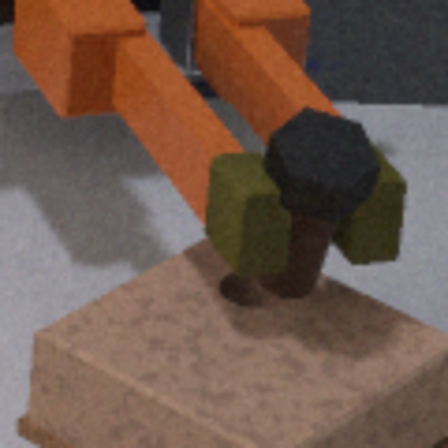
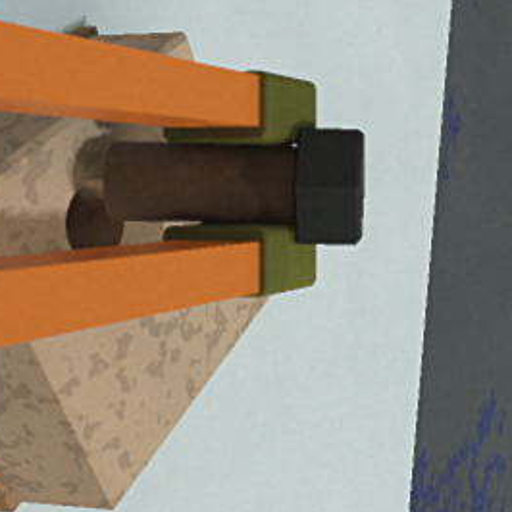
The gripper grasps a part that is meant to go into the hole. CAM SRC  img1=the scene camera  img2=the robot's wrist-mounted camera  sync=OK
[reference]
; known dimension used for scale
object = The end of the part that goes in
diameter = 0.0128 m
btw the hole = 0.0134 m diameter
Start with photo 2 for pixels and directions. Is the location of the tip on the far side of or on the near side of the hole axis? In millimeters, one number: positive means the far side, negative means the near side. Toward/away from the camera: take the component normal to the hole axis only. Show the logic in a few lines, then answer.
Photo 2: tip at (115,180), hole at (96,222)
Photo 1: tip at (285,272), hole at (252,290)
Let g be the gap along the axis, d the offset away from photo 2's camera, and s the offset downward in photo 2
s ≈ -6.6 mm
In photo 2 it looks 2.6 mm out along the axis: 0.78 g + 0.62 d + 0.02 s = 2.6
In photo 1 it looks 4.2 mm out along the axis: 0.86 g - 0.46 d - 0.21 s = 4.2
Solving: g = 3.4 mm, d = 0.2 mm
Answer: +0.2
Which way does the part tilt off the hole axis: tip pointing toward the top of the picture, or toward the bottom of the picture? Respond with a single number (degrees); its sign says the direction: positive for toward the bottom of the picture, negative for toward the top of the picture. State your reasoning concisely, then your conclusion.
Tip at (115,180)
30 mm back along its center line: (310,185)
If it were straight, that would be at (288,180)
The difference has a component of 3.3 px toward the bottom of the picture
At about 6.36 px/mm, that's 3.3 / 6.36 = 0.5 mm
Its tail end leans asin(0.5 / 30) = 1° that way, so its tip points toward the top of the picture
Answer: -1
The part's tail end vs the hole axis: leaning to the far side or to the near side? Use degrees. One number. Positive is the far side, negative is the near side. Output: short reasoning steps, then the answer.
If it were straight, the part would be seen about 52° from end-on
It's seen about 74° from end-on
Its tail end leans 74 - 52 = 22° to the far side, so its tip points to the near side
Answer: +22
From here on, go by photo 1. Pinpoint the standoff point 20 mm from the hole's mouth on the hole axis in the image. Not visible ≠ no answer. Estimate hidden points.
(261,200)
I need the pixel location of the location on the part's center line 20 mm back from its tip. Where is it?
(306,208)
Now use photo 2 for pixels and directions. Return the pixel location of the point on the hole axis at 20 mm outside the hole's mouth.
(209,223)
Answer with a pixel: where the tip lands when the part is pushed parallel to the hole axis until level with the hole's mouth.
(97,180)
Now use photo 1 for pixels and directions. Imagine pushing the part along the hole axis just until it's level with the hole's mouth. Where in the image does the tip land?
(283,287)
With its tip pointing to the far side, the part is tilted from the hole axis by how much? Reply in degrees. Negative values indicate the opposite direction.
+20
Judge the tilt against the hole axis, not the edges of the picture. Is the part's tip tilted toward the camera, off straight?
No.
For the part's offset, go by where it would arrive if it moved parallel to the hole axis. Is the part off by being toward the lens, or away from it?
Away from the lens, 2.7 mm.
